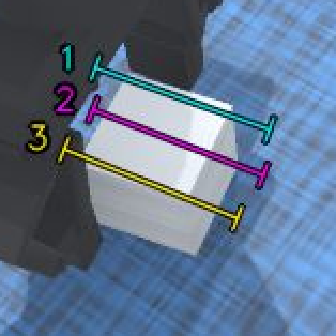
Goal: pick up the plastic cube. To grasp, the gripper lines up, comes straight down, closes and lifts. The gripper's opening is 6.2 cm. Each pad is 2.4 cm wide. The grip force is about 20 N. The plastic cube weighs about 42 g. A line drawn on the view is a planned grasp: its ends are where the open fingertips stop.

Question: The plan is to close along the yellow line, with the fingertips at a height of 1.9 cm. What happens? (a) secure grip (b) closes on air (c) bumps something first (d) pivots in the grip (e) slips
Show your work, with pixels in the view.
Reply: Open fingertips: (64, 149) and (237, 218)
Way in: clear.
The fingers overlap it by 1.7 cm from their tips.
Width at the pads: 3.6 cm
Once gripped, the pads press on it head-on.
Weight: about 42 g
Center of mass: (161, 164), 1.0 cm horizontally from the middle of where it's gripped
The pads can hold that.
Answer: a
